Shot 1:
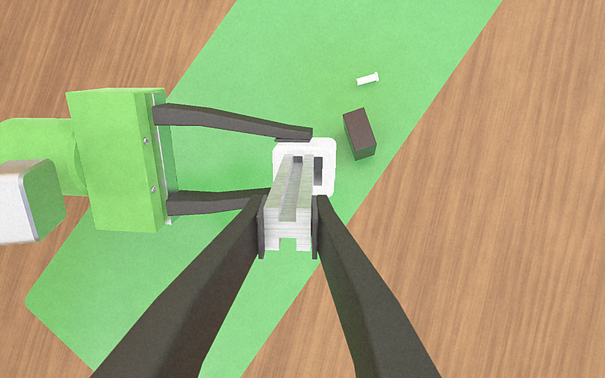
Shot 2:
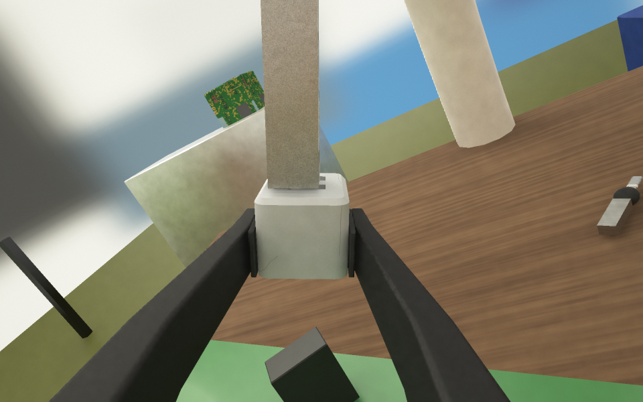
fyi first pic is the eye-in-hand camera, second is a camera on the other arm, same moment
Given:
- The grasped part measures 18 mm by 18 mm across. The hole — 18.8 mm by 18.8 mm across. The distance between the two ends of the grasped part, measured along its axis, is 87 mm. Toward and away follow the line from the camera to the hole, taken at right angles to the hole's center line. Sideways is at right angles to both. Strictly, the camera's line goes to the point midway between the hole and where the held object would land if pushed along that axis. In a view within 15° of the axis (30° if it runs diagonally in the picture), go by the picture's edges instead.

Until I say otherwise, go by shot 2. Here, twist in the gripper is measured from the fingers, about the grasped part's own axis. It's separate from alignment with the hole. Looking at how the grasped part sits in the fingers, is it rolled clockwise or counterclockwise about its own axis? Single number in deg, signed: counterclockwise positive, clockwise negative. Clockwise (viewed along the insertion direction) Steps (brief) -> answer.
Across its tip, its midline runs from (271, 183) to (319, 183)
Square in the fingers, that would run from (271, 183) to (319, 183)
So it's rolled about 0°
Final answer: 0
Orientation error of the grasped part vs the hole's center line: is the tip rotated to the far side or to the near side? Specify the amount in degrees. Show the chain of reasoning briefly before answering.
If it were straight, the grasped part would be seen about 74° from end-on
It's seen about 79° from end-on
Its tail end leans 79 - 74 = 5° to the far side, so its tip points to the near side
Final answer: near side, 5°
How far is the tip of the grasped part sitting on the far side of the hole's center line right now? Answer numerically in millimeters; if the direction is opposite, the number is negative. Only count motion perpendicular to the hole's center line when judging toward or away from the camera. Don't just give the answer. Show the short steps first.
Shot 2: tip at (295, 183), hole at (301, 182)
Shot 1: tip at (299, 168), hole at (307, 171)
Let g be the gap along the axis, d the offset away from shot 2's camera, and s the offset to the right in shot 2
s ≈ -2.2 mm
In shot 2 it looks -0.5 mm out along the axis: 0.96 g + 0.26 d = -0.5
In shot 1 it looks -5.3 mm across the axis (right is positive): 0.92 d + 0.39 s = -5.3
Solving: g = 0.8 mm, d = -4.8 mm
Final answer: -4.8
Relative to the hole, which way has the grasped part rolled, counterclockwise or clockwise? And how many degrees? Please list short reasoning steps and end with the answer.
Across its tip, its midline runs from (271, 183) to (319, 183)
Matched to the hole, that would run from (271, 183) to (319, 183)
So it's rolled about 0°
Final answer: 0°
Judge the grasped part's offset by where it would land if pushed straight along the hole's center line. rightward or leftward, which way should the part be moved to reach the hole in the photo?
rightward
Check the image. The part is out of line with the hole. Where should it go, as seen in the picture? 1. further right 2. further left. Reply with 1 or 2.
1
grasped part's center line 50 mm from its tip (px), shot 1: (293, 196)
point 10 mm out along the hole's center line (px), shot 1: (305, 175)
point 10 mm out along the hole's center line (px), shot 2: (300, 156)
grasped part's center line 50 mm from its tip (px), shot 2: (292, 40)
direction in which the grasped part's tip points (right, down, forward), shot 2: [0.00, 0.97, 0.24]
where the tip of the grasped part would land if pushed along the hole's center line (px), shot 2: (295, 185)
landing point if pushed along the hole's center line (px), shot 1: (299, 167)
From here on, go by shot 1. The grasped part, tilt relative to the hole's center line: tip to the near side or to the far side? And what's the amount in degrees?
far side, 2°
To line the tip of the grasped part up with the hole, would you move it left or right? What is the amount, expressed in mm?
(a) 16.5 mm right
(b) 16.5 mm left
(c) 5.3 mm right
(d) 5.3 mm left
c
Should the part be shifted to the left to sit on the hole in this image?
No
